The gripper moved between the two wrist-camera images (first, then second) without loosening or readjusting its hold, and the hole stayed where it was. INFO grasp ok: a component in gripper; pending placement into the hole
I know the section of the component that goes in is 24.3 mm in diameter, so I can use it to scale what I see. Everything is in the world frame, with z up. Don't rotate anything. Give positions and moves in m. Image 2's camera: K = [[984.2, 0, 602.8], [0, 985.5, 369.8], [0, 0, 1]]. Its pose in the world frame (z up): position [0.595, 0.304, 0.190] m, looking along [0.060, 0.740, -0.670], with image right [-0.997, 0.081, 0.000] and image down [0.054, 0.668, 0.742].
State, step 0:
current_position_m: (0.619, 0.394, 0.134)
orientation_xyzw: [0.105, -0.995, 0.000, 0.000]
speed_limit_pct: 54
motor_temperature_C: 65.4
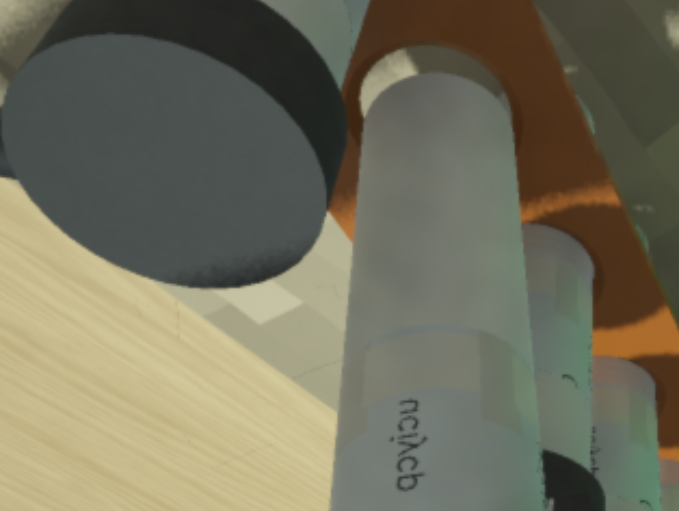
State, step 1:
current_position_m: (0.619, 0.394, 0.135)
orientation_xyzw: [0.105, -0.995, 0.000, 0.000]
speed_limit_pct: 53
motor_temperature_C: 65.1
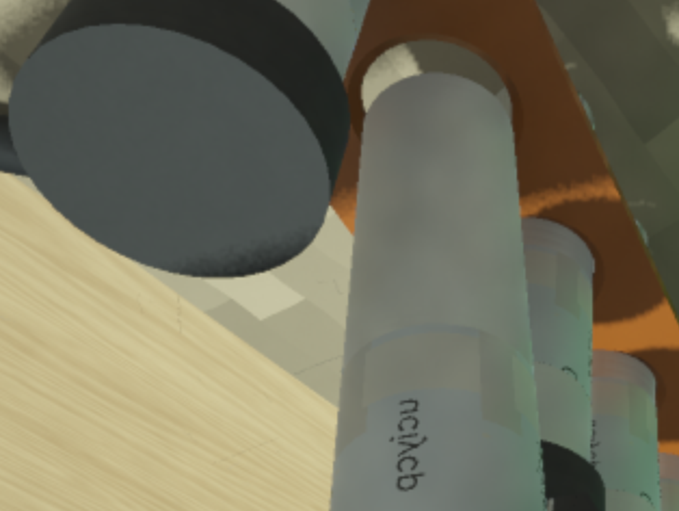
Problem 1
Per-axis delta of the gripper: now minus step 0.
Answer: (0.000, 0.000, 0.001)
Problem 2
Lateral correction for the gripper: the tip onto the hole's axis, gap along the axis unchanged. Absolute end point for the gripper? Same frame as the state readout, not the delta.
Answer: (0.619, 0.392, 0.135)
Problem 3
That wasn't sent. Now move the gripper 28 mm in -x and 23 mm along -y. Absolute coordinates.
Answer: (0.591, 0.371, 0.135)
